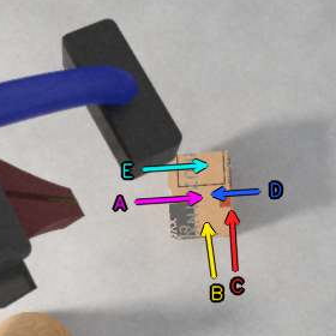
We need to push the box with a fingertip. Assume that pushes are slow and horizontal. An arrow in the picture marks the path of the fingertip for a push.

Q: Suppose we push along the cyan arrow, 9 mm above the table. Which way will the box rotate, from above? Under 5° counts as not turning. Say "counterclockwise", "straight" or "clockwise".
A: clockwise
